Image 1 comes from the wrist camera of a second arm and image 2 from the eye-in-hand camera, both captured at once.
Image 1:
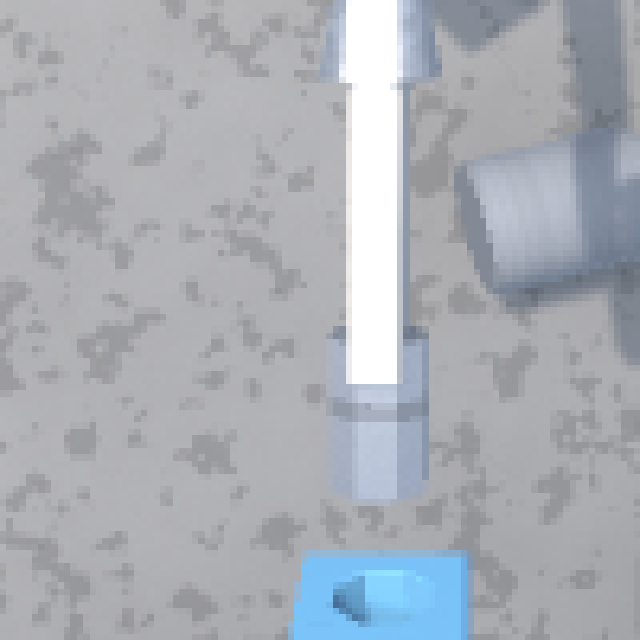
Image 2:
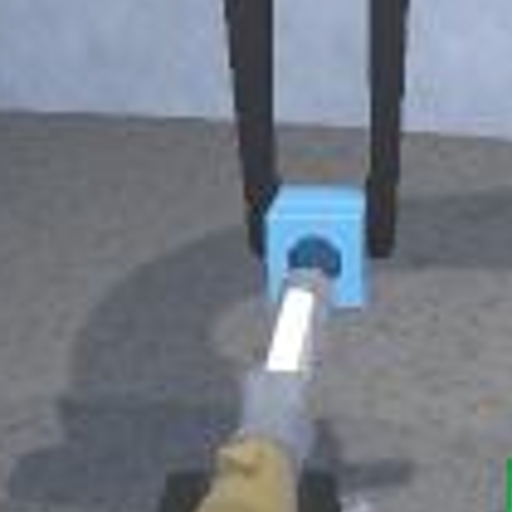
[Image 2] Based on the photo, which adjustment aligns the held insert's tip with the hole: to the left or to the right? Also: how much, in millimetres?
0.5 mm left
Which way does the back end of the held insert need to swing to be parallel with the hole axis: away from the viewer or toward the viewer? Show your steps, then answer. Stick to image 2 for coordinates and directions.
If it were straight, the held insert would be seen about 18° from end-on
It's seen about 28° from end-on
Its back end leans 28 - 18 = 10° away from the viewer, so its tip points toward the viewer
Final answer: Toward
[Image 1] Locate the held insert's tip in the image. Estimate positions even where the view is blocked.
[379, 487]
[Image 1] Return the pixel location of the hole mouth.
[382, 595]
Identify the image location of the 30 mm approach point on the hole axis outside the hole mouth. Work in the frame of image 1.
[371, 282]
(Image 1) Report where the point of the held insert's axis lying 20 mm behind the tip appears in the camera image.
[379, 261]
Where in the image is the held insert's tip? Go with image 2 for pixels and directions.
[308, 291]
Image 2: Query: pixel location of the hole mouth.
[314, 264]
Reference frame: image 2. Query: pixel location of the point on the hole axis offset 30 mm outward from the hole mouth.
[293, 322]
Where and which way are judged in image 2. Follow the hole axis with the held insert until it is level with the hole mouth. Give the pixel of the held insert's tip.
[314, 272]
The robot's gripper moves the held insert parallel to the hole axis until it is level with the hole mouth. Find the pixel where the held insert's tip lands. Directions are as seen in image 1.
[382, 587]
